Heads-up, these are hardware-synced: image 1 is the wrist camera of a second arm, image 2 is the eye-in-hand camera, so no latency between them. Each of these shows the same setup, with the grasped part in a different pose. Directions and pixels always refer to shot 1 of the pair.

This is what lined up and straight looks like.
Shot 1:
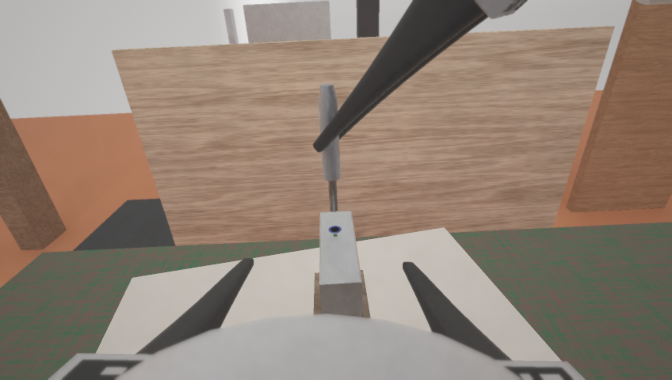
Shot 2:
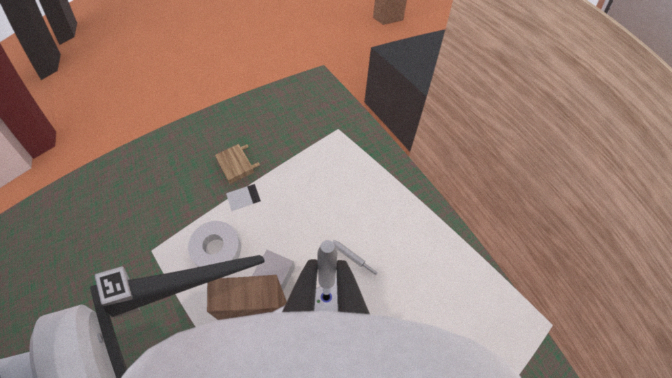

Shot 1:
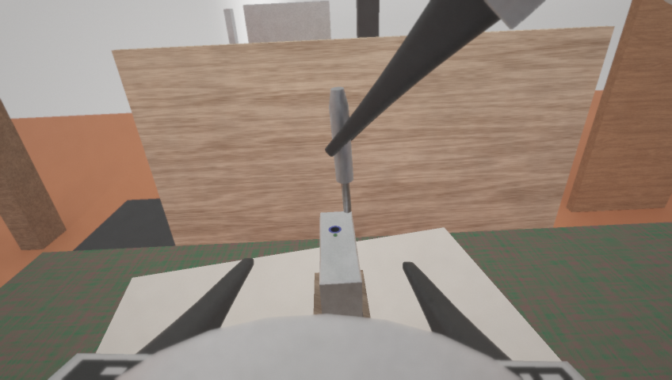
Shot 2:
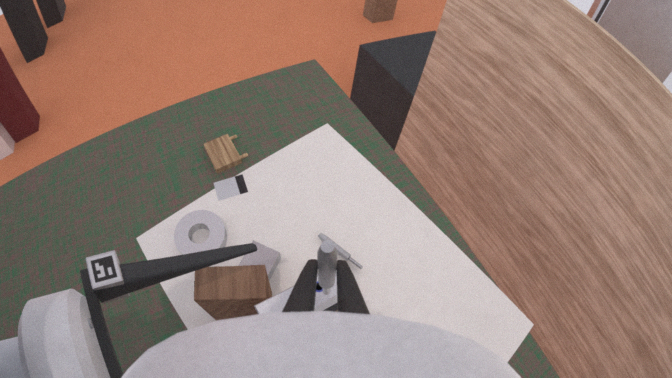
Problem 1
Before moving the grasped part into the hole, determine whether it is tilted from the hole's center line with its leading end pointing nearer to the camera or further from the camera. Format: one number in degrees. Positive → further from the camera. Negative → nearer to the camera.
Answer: 3
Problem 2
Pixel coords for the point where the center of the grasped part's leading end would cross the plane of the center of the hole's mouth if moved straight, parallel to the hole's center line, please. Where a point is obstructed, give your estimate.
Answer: [348, 228]

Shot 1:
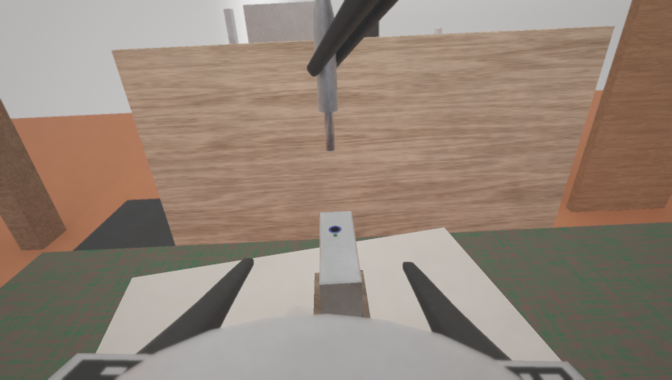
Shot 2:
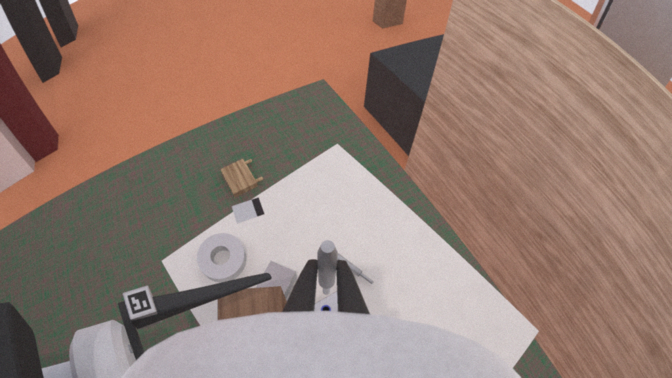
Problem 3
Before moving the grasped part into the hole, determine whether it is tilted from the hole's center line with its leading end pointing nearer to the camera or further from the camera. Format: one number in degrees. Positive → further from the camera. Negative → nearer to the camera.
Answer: 0
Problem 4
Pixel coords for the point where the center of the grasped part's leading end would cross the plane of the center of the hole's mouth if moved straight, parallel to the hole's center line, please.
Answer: [334, 229]
